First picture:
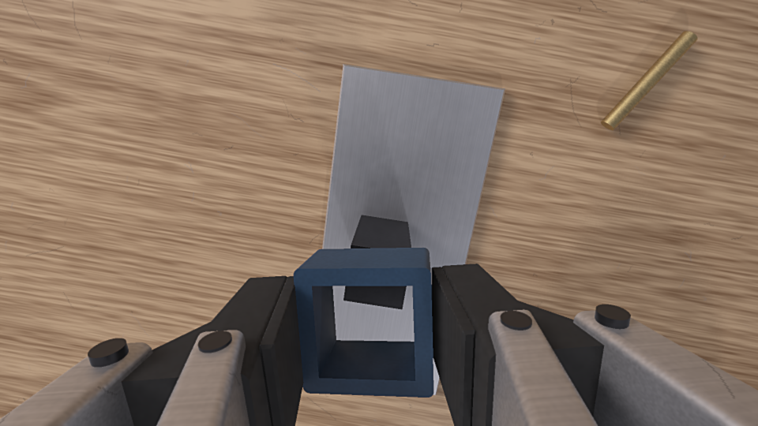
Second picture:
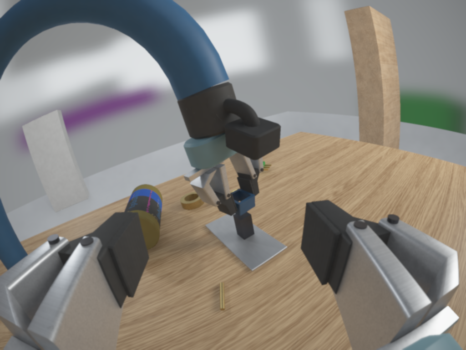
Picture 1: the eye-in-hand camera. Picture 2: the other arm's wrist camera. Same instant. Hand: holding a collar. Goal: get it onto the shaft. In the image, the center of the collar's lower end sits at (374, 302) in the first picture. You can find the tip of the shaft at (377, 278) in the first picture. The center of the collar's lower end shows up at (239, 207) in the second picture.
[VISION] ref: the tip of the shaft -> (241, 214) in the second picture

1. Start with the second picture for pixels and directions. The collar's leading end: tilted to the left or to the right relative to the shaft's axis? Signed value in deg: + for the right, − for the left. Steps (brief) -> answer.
Leading end at (239, 207)
10 mm back along its center line: (239, 200)
If it were straight, that would be at (238, 200)
The difference has a component of 0.9 px to the right
At about 0.81 px/mm, that's 0.9 / 0.81 = 1.1 mm
Its tail end leans asin(1.1 / 10) = 6° that way, so its leading end points to the left
Final answer: -6
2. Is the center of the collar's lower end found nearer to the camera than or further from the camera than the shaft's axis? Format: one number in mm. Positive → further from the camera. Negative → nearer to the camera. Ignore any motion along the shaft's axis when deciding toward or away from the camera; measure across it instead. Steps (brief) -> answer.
The second picture: leading end at (239, 207), shaft at (241, 214)
The first picture: leading end at (374, 302), shaft at (377, 278)
Let g be the gap along the axis, d the offset away from the second picture's camera, and s the offset to the right in the second picture
s ≈ -0.7 mm
In the second picture it looks 10.1 mm out along the axis: 0.83 g + 0.55 d = 10.1
In the first picture it looks -0.1 mm across the axis (right is positive): -0.51 d - 0.86 s = -0.1
Solving: g = 11.3 mm, d = 1.4 mm
Final answer: 1.4
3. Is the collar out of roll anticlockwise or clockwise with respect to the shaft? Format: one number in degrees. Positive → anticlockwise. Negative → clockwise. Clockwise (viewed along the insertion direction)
11
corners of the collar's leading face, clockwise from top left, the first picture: (315, 248), (429, 247), (432, 355), (323, 353)
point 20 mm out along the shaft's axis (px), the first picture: (373, 315)
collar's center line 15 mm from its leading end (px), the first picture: (364, 330)
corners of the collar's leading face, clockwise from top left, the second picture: (224, 207), (239, 199), (255, 206), (240, 216)
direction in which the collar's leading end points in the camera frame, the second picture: [0.07, 0.91, 0.41]
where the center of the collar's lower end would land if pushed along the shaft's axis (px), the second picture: (241, 214)
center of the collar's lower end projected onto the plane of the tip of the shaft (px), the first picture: (376, 283)
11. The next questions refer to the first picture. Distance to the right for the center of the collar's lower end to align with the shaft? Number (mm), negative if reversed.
0.1
